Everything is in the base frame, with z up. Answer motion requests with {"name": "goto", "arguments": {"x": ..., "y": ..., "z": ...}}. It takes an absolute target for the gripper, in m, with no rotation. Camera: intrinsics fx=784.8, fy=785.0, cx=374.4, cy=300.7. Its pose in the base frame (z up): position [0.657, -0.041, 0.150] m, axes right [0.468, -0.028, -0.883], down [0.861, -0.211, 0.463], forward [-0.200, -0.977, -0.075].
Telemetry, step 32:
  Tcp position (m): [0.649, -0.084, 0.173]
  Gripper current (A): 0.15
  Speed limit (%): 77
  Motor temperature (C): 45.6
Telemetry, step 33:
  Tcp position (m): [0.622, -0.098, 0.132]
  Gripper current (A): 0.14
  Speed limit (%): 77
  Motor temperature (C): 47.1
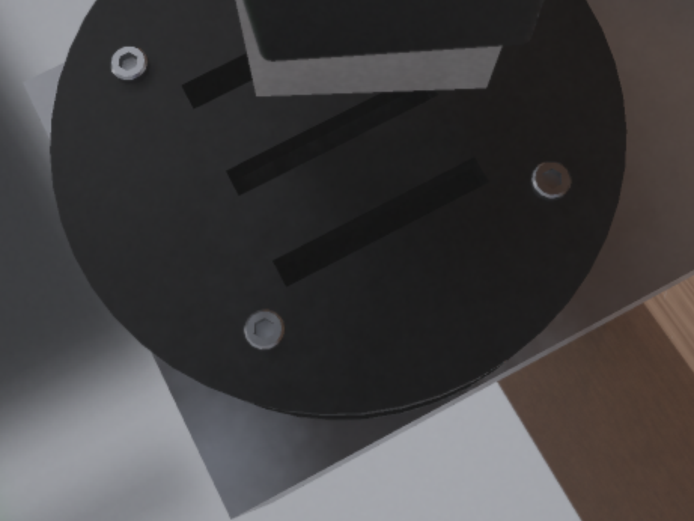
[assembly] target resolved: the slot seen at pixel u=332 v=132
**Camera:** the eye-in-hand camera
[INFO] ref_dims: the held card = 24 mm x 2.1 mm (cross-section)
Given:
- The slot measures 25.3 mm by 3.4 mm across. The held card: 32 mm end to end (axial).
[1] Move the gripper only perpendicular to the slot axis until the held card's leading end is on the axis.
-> {"name": "goto", "arguments": {"x": 0.622, "y": -0.098, "z": 0.137}}
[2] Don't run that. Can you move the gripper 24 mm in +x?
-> {"name": "goto", "arguments": {"x": 0.646, "y": -0.098, "z": 0.132}}
